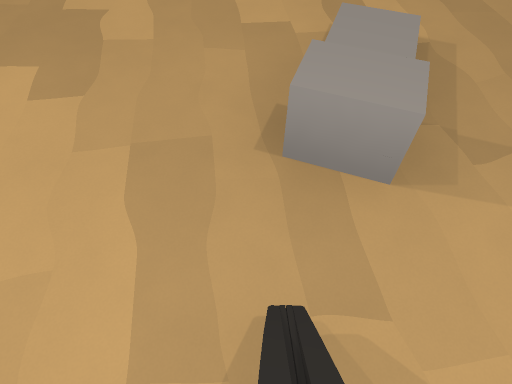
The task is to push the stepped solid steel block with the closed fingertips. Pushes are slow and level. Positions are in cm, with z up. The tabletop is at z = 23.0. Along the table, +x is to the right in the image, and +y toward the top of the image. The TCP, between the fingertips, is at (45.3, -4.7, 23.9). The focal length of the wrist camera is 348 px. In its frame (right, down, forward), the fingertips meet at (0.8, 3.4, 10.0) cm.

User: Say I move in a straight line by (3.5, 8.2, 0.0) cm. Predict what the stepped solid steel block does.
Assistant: It slides along with almost no turn.

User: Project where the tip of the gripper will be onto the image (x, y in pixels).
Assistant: (357, 122)
